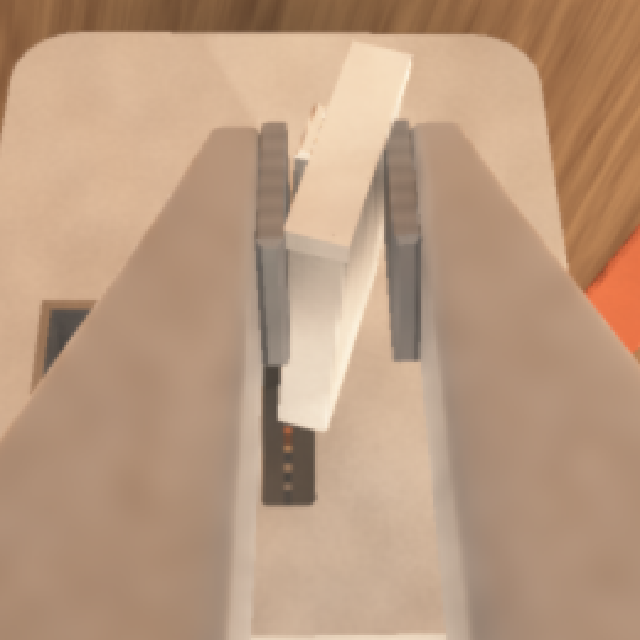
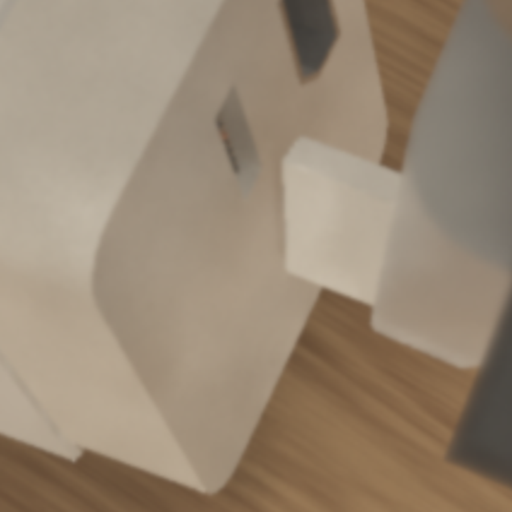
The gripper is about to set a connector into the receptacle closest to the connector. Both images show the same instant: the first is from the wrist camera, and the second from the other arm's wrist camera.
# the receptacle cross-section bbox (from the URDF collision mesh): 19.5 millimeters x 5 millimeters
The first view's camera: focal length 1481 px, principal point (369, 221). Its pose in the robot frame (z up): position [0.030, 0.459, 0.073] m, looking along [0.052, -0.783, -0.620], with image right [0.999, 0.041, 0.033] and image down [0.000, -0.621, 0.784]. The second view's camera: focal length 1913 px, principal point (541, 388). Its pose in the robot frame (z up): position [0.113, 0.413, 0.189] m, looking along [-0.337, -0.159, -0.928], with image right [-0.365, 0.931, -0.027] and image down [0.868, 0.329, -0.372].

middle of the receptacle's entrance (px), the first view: (288, 412)
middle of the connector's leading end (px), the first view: (329, 341)
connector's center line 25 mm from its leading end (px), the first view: (348, 163)
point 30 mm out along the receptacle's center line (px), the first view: (287, 213)
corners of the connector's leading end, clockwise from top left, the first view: (332, 256), (377, 267), (326, 434), (276, 421)
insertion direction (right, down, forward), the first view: [-0.04, 0.62, 0.78]
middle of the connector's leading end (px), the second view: (292, 205)
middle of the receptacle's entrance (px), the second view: (239, 144)
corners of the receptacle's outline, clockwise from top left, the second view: (233, 81), (262, 167), (245, 202), (214, 119)
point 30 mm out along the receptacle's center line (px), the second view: (486, 228)
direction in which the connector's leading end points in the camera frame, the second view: [-0.92, -0.36, 0.17]
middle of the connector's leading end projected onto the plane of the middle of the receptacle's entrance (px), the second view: (230, 183)
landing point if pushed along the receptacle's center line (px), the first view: (327, 386)

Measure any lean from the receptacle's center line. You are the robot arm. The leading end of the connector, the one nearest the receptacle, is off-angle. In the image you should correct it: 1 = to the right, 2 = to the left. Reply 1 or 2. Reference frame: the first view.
1

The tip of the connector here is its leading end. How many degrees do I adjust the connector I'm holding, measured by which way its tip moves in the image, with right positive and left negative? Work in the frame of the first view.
2°

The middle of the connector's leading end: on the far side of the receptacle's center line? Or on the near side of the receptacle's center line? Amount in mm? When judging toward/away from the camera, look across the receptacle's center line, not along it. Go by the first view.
far side, 3 mm

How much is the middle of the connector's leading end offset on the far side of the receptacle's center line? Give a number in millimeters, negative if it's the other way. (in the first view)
3

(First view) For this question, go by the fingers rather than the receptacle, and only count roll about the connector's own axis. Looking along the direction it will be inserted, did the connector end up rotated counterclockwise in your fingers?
No

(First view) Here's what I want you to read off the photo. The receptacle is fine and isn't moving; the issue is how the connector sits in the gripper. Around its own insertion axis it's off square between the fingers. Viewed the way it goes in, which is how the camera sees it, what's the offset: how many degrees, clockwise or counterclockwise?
16 degrees clockwise

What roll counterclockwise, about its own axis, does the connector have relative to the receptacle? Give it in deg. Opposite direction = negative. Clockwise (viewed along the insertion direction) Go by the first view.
-16

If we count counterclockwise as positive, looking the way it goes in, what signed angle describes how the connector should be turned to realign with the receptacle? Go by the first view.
16°

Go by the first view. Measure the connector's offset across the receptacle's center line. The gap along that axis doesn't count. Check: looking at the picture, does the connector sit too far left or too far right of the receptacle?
Too far right

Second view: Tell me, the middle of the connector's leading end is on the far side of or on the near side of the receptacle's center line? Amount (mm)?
far side, 1 mm
